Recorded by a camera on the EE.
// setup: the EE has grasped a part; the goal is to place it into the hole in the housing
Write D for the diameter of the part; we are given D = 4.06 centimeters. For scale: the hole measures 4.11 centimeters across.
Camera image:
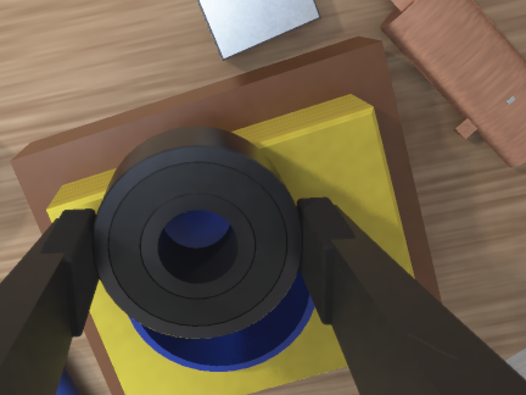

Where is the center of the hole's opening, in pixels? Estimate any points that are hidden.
(220, 289)
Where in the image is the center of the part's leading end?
(196, 215)
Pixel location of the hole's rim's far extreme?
(227, 365)
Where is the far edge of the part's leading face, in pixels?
(204, 297)
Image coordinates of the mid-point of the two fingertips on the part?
(197, 236)
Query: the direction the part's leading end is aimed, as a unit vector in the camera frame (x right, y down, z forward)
[-0.01, -0.25, 0.97]
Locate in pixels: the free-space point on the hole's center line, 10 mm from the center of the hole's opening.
(223, 315)
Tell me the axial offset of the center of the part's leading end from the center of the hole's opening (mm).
0.1
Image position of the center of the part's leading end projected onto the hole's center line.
(220, 289)
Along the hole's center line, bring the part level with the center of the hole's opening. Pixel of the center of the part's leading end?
(196, 215)
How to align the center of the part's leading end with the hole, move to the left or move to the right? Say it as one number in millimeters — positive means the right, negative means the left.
3.9
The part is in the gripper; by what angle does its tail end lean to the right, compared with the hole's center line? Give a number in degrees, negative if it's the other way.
0
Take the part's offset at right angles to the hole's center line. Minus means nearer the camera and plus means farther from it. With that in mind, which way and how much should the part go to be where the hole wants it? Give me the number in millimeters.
+18.6 mm
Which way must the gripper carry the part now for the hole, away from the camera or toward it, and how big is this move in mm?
Away from the camera, 18.6 mm.
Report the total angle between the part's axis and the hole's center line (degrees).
0
